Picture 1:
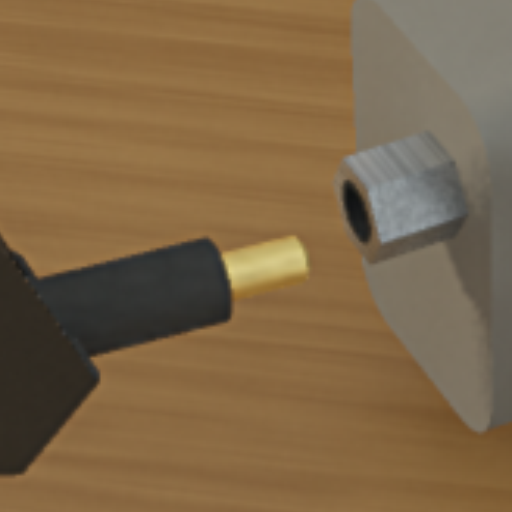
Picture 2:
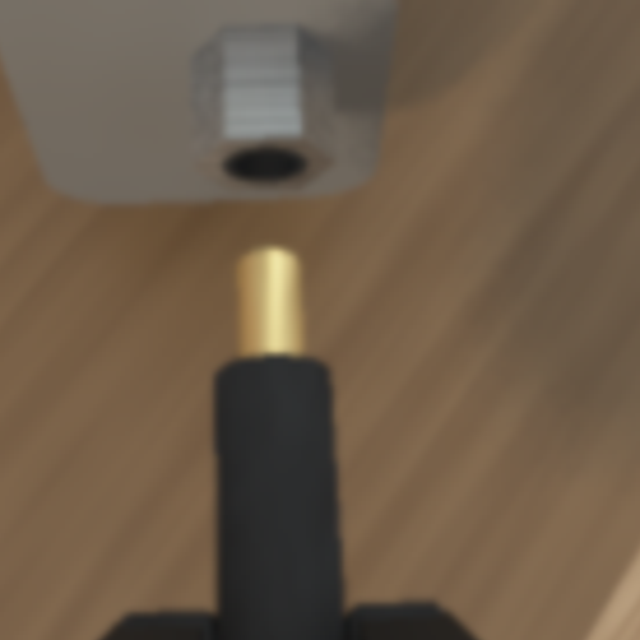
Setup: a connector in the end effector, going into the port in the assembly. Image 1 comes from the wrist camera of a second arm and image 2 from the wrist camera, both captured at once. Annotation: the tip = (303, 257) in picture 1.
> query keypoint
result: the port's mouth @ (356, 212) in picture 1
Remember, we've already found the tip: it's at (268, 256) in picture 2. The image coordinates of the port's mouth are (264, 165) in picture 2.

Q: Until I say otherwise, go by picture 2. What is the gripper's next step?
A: Tilt the connector's rear end 5° away from the camera, pivoting on its tip. Shift the connector 4 mm toward the camera. Then push it straight in.

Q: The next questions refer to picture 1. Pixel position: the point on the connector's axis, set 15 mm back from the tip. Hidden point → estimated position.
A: (182, 288)

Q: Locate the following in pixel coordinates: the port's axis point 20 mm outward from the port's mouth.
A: (195, 264)

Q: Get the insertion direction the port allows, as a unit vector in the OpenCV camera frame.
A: [0.89, -0.34, 0.29]

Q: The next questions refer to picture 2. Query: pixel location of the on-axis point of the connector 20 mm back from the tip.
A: (276, 483)

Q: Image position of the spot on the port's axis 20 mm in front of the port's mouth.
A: (272, 391)

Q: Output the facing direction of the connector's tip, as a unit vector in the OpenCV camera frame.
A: [-0.04, -0.83, 0.56]

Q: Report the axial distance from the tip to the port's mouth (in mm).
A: 7

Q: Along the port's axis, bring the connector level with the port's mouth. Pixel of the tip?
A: (265, 183)

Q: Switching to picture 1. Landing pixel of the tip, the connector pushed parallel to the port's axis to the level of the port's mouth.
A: (357, 239)

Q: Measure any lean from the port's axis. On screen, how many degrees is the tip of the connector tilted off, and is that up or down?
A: 4°, down

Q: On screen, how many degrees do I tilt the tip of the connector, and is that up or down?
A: 4°, up
